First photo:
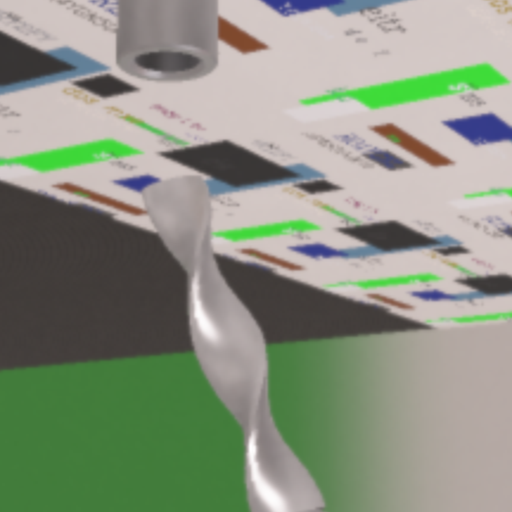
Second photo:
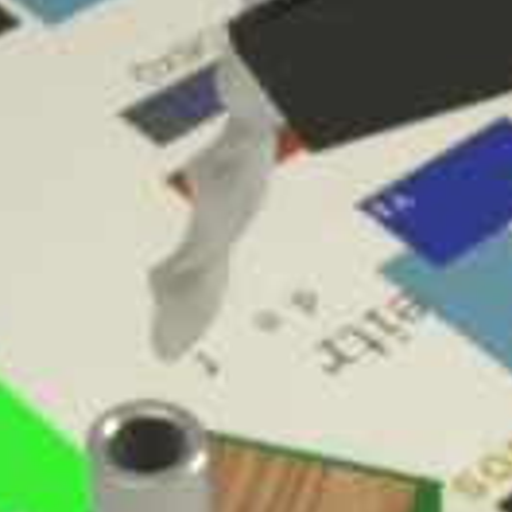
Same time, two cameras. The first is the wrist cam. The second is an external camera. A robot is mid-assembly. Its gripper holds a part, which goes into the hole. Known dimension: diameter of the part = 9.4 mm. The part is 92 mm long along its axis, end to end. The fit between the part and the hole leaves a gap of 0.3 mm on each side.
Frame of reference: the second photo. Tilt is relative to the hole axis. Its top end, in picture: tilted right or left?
right
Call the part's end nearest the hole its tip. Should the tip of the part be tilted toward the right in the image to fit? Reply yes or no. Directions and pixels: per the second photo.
yes
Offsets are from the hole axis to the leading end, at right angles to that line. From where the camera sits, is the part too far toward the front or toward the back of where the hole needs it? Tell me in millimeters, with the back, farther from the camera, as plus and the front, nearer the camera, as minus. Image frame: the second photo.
-0.7 mm
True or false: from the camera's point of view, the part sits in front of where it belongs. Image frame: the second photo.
True
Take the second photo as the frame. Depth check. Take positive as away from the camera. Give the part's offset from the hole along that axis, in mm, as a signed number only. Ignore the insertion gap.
-0.7
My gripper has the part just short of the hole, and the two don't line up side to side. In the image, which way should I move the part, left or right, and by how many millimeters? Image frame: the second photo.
Left, 3.6 mm
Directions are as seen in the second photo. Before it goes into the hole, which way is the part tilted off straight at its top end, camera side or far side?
Camera side
